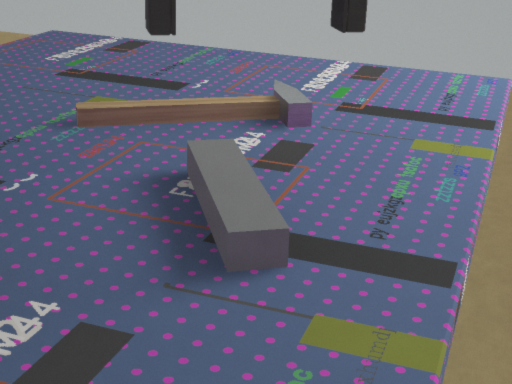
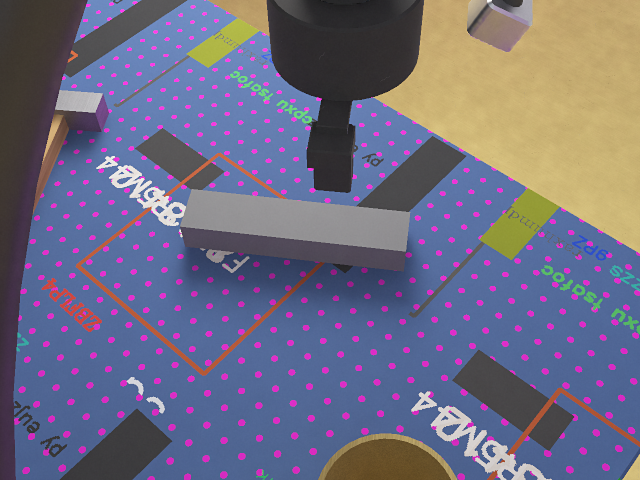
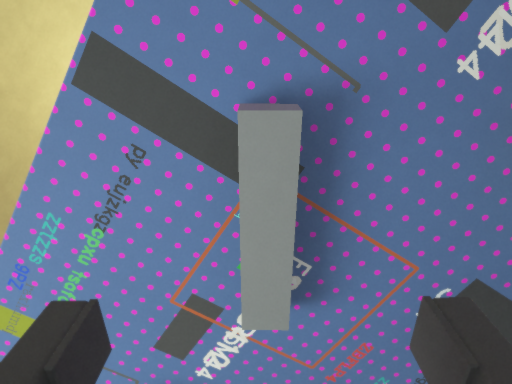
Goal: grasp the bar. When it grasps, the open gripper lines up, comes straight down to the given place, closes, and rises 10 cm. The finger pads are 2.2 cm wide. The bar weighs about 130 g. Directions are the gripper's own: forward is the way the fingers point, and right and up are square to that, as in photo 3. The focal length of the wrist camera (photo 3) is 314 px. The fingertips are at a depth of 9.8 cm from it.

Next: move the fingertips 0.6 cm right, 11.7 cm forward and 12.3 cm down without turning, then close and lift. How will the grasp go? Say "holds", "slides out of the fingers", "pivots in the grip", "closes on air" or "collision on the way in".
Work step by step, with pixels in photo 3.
Open fingertips: (207, 321) and (325, 320)
Their height above the table: 1.1 cm
Way in: clear.
The fingers overlap it by 1.4 cm from their tips.
Width at the pads: 3.5 cm
Once gripped, the pads press on it head-on.
Weight: about 130 g
Center of mass: (266, 228), 8.1 cm horizontally from the middle of where it's gripped
The pads can hold that.
Answer: holds
